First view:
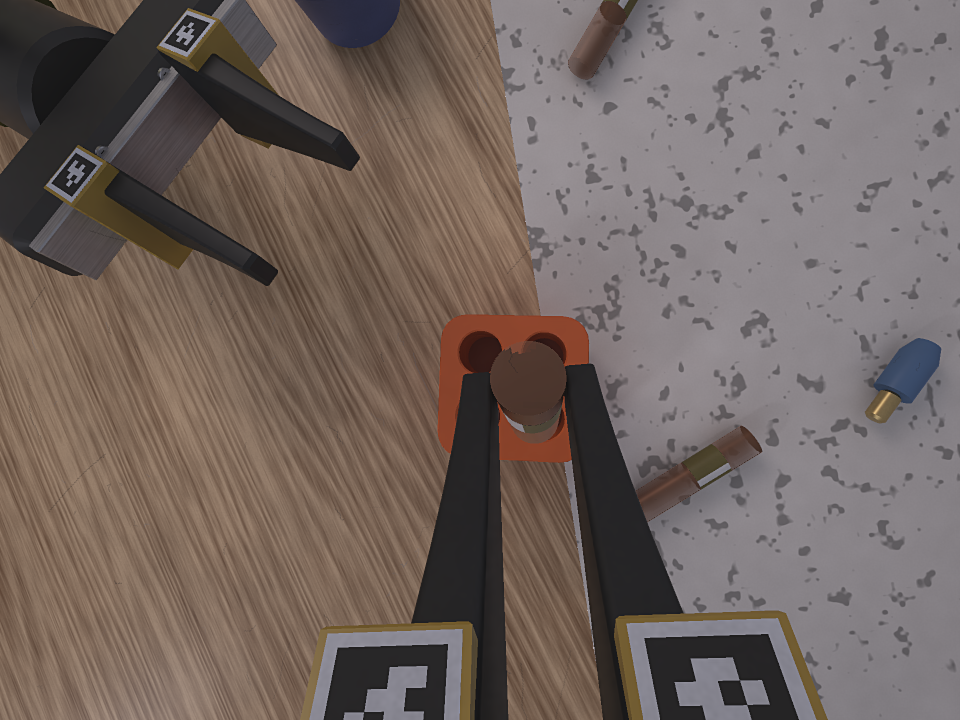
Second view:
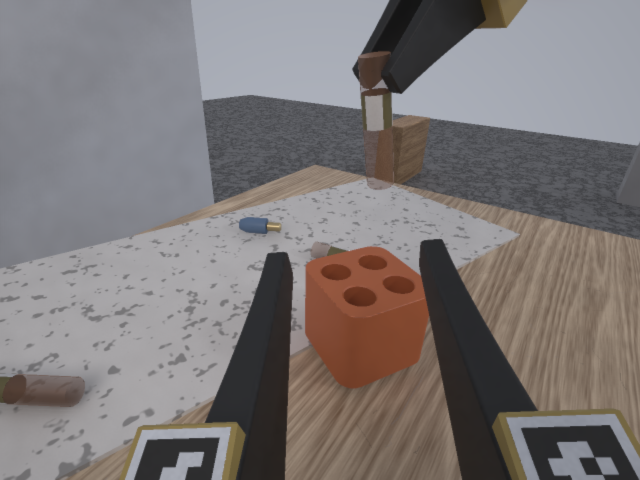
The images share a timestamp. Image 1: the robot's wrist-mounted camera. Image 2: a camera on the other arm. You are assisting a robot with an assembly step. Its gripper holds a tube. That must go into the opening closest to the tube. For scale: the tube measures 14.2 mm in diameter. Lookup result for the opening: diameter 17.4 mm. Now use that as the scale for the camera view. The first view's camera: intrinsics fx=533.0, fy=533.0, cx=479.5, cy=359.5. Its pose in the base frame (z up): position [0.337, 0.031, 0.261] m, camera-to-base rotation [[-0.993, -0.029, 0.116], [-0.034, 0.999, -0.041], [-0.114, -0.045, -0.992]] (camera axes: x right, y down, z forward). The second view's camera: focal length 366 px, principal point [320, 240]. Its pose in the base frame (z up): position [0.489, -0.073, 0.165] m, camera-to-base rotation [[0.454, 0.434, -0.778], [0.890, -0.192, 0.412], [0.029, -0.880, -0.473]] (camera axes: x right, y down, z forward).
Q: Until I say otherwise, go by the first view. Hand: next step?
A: Tilt the tube's tail end 11 deg down in the image, pivoting on its tip. Shift the tube 3 mm right and 3 mm down in the image. Then slide it straight in.
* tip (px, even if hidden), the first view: [534, 420]
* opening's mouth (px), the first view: [542, 418]
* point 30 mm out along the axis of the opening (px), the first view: [542, 424]
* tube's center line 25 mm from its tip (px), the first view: [532, 407]
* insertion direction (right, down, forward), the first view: [0.11, 0.04, 0.99]
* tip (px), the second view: [380, 184]
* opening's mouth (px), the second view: [372, 261]
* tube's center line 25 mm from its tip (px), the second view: [378, 138]
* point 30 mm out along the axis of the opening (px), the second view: [377, 216]
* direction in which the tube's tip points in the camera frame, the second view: [0.14, 0.82, 0.55]
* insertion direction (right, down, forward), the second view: [-0.03, 0.88, 0.47]
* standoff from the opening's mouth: 50 mm
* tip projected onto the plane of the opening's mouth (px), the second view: [371, 264]
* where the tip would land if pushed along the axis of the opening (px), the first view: [536, 411]

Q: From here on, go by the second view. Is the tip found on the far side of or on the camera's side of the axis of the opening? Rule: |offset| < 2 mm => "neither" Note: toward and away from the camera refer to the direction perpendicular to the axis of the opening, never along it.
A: camera's side

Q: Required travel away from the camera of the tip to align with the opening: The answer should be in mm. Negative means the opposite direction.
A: 4
